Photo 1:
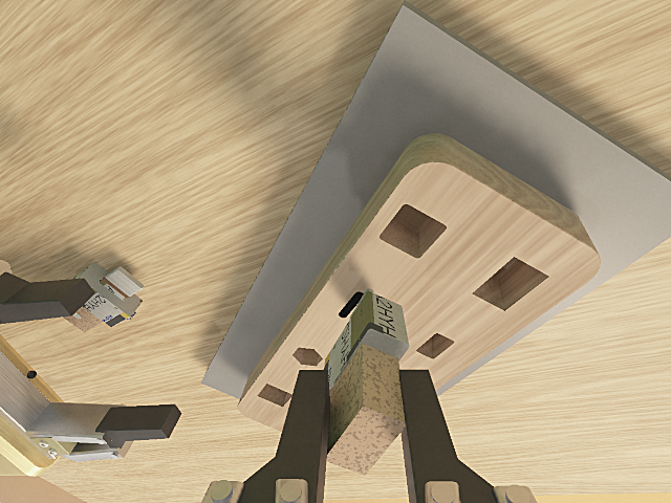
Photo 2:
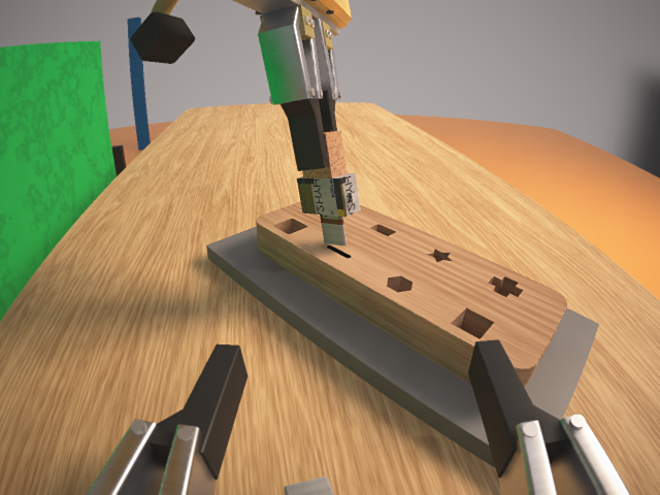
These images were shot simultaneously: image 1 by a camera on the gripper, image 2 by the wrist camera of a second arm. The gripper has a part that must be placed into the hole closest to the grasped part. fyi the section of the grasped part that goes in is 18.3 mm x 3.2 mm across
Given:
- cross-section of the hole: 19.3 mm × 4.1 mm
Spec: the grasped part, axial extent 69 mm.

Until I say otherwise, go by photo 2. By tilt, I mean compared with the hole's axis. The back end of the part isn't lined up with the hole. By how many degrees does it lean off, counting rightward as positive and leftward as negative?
-11°
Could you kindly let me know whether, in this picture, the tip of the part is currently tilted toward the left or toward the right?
The tip is tilted toward the right.
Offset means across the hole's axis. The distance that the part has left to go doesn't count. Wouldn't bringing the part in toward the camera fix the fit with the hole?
Yes
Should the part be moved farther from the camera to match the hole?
No
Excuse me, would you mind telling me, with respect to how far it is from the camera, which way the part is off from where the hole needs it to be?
Too far from the camera
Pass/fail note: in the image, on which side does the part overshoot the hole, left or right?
Left
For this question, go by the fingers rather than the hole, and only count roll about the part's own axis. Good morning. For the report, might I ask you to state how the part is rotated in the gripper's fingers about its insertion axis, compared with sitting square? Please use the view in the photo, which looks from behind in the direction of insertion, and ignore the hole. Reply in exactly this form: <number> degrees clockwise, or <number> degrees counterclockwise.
29 degrees clockwise
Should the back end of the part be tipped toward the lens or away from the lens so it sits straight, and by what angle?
Toward the lens, 10°
